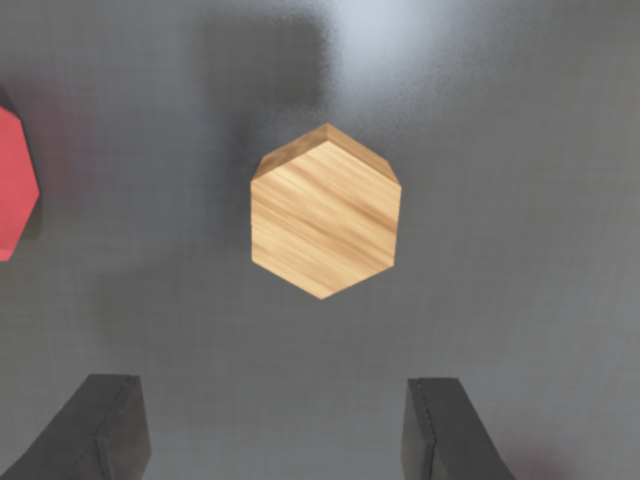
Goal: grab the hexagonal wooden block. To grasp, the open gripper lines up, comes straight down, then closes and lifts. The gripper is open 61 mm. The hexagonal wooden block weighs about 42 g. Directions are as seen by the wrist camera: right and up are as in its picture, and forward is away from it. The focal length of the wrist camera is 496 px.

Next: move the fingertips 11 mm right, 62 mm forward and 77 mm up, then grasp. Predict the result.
It's held firmly, and lifts cleanly.

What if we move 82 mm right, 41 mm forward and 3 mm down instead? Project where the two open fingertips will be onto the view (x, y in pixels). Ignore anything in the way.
(447, 378) and (637, 380)

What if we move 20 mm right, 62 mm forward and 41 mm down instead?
(261, 468) and (429, 469)

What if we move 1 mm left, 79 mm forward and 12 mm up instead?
(214, 314) and (367, 316)

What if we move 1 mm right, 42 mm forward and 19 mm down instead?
(195, 427) and (384, 429)

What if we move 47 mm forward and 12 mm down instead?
(196, 401) and (379, 402)

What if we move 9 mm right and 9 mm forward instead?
(195, 403) and (434, 406)

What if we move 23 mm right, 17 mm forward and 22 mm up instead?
(252, 312) and (476, 314)
